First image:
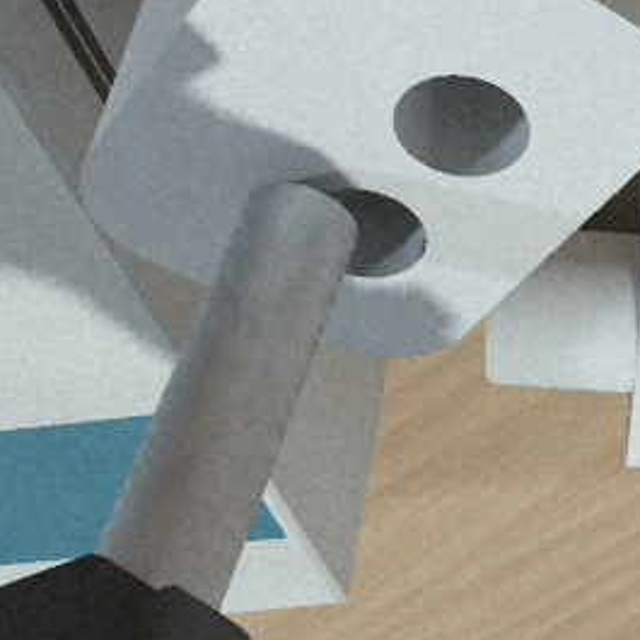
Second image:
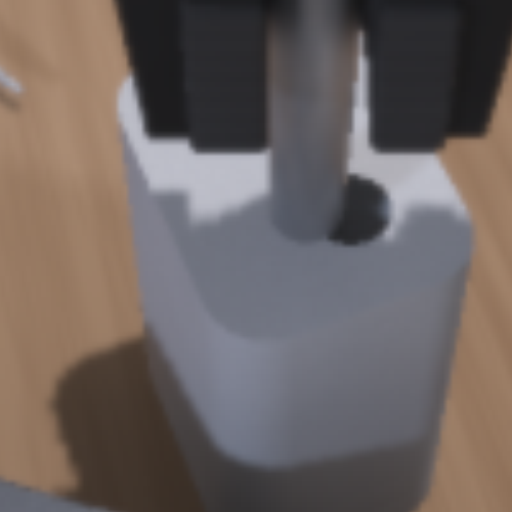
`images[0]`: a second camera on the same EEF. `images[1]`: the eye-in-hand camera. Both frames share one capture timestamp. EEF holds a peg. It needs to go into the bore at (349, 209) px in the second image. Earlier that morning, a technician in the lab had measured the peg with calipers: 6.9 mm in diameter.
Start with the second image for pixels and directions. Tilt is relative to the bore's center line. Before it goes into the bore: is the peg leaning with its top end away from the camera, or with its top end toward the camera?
toward

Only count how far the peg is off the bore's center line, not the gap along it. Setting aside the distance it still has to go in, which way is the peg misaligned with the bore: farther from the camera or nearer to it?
Nearer

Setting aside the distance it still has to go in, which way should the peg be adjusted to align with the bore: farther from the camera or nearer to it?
Farther

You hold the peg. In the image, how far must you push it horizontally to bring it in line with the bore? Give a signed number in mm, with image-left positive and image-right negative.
-4.0 mm

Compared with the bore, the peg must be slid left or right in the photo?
Right
